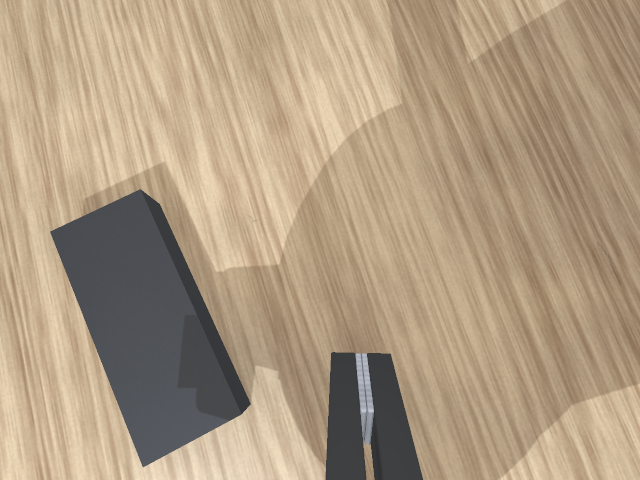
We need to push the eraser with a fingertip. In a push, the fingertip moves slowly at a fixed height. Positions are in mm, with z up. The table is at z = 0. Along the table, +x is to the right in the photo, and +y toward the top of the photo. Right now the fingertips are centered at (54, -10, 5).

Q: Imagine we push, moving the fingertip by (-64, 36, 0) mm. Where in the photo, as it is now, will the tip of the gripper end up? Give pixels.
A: (110, 225)

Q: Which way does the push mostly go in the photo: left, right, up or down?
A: left

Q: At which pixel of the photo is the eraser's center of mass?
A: (152, 319)

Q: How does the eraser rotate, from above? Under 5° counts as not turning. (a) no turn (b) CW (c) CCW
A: c
